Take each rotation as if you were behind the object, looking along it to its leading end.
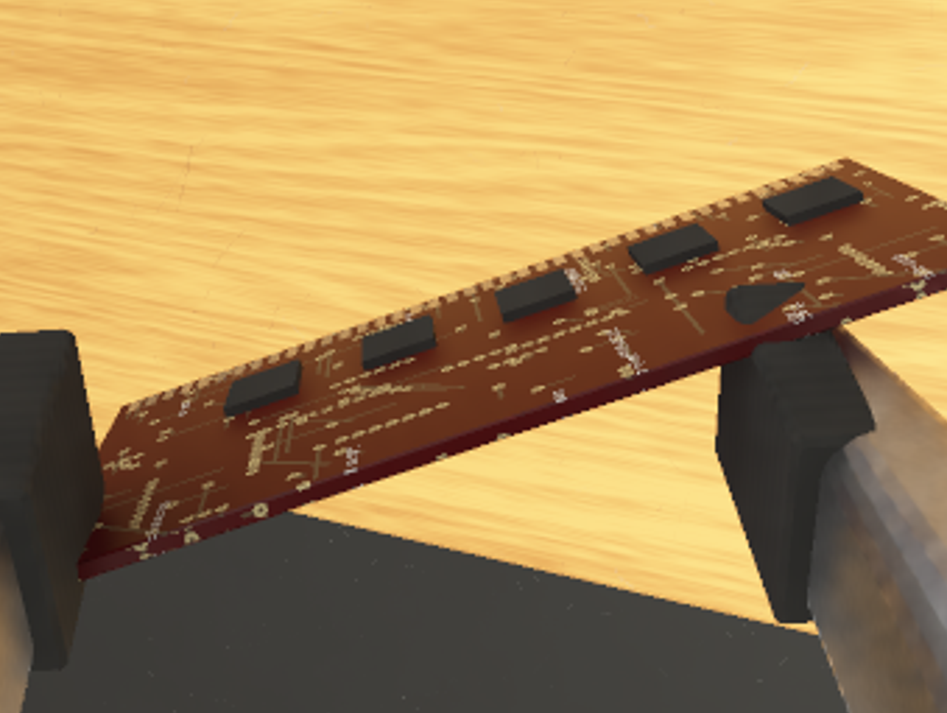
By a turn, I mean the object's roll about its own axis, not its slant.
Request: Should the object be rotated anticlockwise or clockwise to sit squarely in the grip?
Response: clockwise

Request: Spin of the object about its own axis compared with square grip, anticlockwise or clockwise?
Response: anticlockwise
